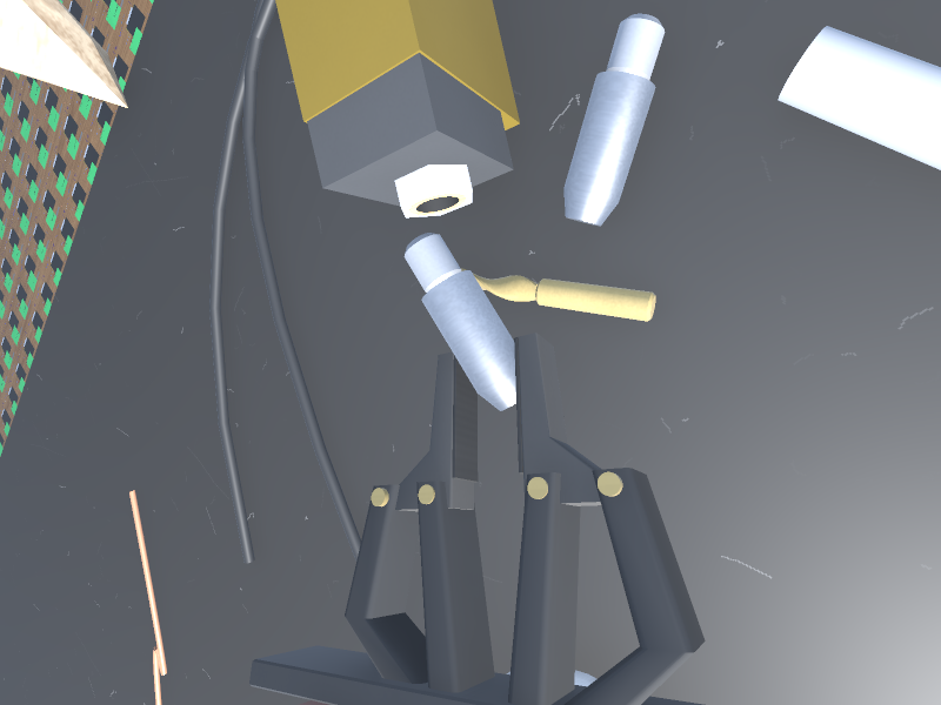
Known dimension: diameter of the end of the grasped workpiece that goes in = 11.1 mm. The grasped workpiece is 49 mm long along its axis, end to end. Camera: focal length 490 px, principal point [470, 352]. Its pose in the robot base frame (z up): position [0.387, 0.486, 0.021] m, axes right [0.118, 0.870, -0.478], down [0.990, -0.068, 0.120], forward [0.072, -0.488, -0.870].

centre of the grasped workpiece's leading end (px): [419, 241]
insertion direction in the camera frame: [-0.22, -0.97, -0.01]
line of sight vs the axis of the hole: 73.5°
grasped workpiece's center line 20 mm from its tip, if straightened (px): [436, 315]
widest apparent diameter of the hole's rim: 44 px
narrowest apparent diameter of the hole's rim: 13 px

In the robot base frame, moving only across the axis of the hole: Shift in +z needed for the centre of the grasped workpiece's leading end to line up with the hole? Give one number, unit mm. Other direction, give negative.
-3

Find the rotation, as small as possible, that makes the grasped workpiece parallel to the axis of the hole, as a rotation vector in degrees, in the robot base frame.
[1, -5, -18]

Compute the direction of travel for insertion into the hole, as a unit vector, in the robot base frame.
[-0.99, -0.12, 0.00]

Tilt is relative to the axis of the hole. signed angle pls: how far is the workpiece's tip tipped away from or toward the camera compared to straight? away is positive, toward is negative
+5.5°

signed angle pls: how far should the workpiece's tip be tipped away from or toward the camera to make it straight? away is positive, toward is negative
-5.5°
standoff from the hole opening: 8 mm
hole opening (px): [437, 204]
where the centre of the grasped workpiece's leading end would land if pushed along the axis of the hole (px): [412, 210]

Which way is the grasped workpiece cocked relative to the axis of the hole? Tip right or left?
left

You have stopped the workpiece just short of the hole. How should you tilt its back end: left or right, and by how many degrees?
Left, 18.1°
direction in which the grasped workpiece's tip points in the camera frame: [-0.52, -0.85, 0.07]

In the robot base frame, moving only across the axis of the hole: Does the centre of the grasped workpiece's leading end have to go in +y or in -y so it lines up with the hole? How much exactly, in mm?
6 mm +y

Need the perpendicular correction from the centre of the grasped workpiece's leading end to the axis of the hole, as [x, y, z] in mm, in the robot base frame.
[-0.7, 6.0, -3.4]
